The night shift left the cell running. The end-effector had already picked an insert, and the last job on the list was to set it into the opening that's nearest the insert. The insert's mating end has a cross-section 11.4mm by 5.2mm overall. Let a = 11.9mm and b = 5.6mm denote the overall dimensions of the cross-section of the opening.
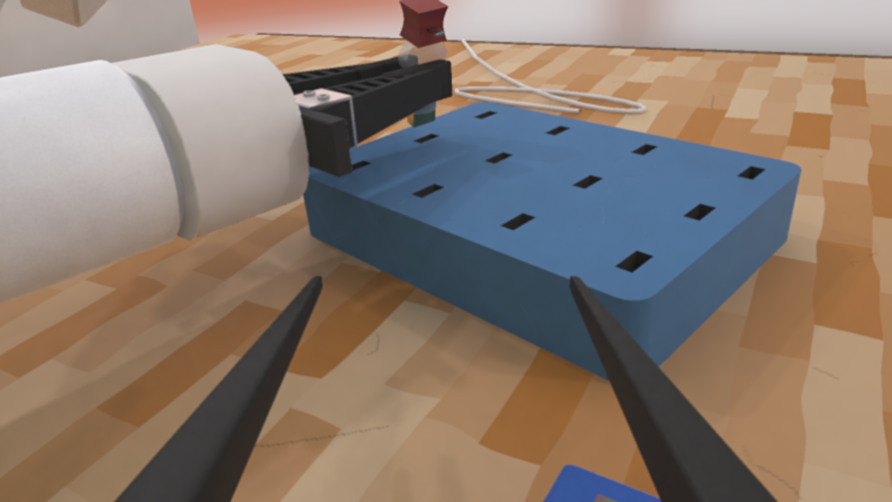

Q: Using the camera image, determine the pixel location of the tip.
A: [421, 121]
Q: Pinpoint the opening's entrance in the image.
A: [426, 138]
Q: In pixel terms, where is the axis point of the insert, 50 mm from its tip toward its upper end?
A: [423, 9]
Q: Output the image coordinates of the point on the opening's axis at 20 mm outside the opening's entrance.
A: [422, 94]
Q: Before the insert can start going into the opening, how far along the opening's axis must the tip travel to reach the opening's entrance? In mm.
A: 8 mm
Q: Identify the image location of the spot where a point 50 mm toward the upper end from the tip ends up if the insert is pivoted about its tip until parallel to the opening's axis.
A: [410, 1]
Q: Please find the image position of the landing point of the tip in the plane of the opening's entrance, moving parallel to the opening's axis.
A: [422, 139]
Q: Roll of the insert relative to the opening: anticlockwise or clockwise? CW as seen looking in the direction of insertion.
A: Clockwise
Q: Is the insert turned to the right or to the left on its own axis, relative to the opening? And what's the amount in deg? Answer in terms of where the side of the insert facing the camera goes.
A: Left, 10°
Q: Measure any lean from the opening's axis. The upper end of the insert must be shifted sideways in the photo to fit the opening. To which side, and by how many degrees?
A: Left, 6°
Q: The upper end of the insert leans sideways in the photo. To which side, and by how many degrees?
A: Right, 6°
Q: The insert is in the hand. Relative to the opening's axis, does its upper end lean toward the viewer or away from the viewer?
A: Toward
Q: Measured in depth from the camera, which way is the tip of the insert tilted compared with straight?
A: Away from the camera
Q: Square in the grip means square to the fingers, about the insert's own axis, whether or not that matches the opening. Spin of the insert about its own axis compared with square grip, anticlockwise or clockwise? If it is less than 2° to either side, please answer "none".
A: Clockwise
